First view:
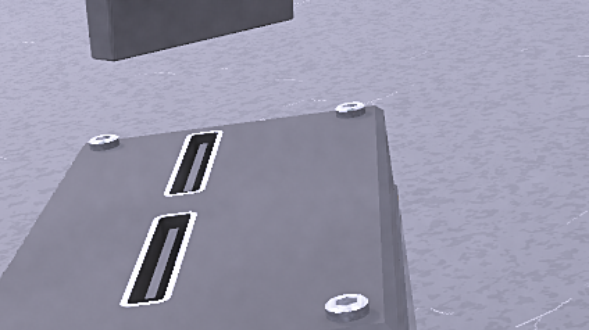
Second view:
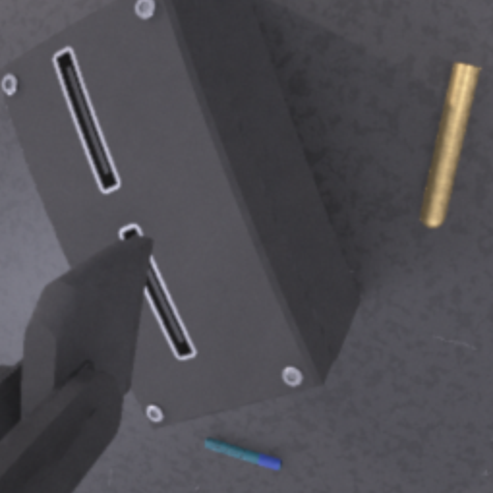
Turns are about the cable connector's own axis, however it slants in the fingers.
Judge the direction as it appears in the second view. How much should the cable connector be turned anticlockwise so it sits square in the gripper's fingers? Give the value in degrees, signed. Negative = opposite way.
19
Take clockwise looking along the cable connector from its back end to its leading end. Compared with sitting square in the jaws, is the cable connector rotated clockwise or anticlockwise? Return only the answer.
clockwise
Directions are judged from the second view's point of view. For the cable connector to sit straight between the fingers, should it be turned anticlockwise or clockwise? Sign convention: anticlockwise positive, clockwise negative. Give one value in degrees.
19
